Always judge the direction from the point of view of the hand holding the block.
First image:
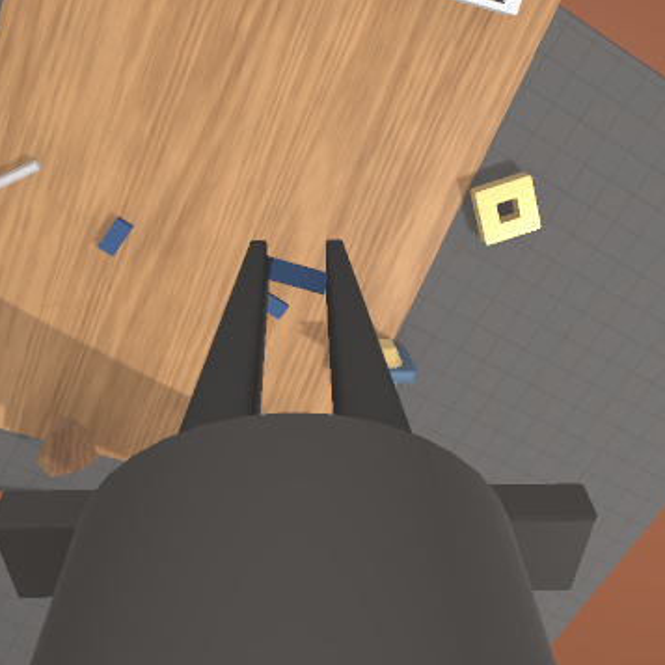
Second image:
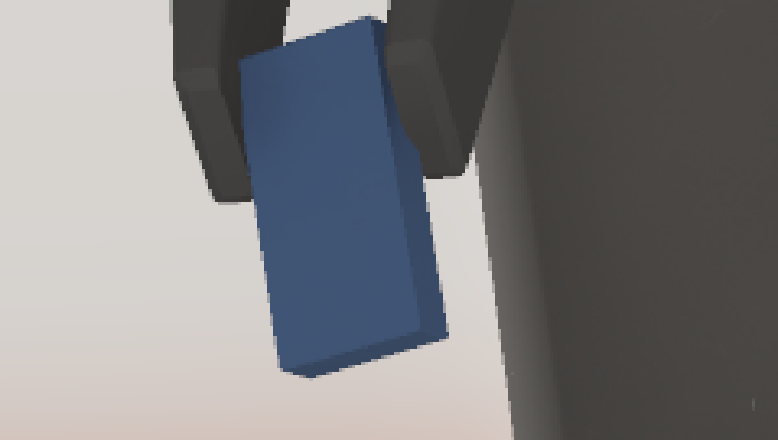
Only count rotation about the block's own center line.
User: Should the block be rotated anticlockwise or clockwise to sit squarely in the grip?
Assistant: Anticlockwise
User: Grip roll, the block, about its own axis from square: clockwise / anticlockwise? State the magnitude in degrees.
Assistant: Clockwise, 16°
